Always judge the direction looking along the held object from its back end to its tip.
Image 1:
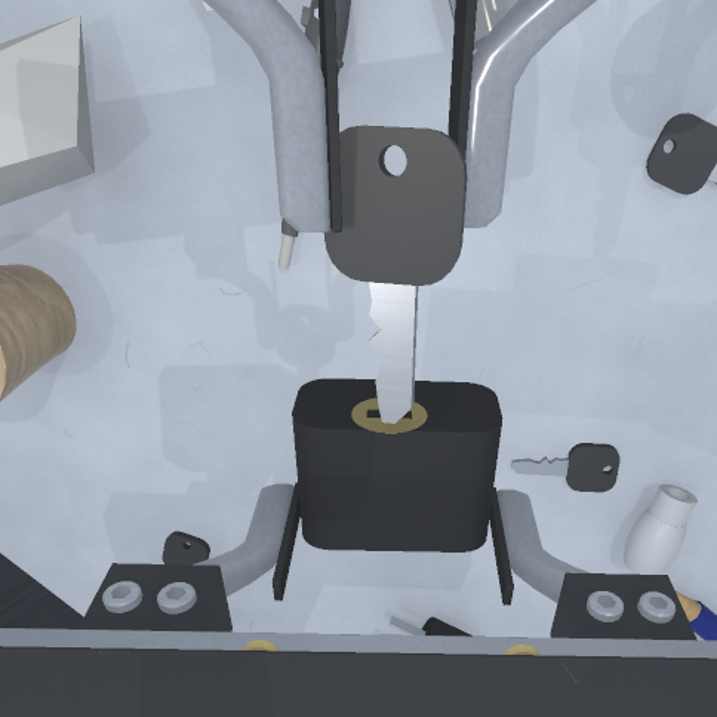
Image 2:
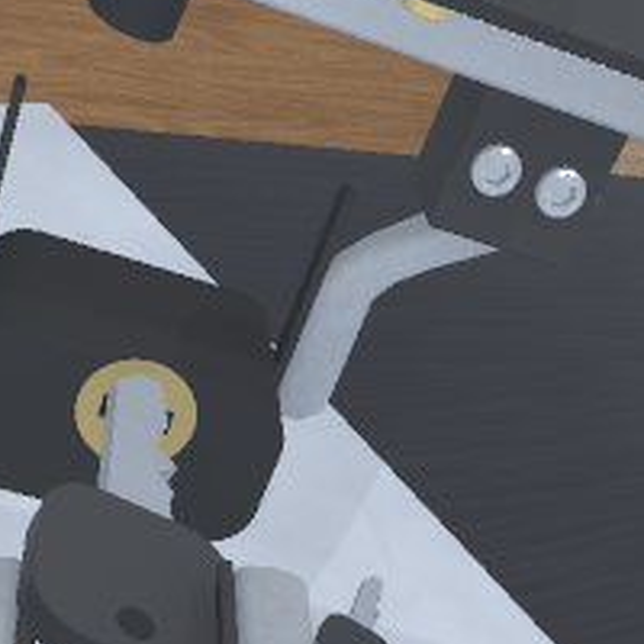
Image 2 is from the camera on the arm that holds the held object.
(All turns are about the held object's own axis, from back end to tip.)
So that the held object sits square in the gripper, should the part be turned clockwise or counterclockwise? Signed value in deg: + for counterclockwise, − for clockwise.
26
